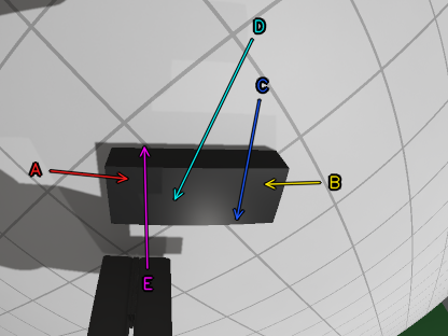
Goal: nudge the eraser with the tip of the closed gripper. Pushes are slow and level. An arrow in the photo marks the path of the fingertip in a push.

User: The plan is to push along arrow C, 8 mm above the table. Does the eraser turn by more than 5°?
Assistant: Yes.

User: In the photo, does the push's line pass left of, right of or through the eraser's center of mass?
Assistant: Right of it

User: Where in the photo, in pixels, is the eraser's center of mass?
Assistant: [196, 187]

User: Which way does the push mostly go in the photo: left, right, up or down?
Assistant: down

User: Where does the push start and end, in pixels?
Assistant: From [259, 100] to [237, 218]
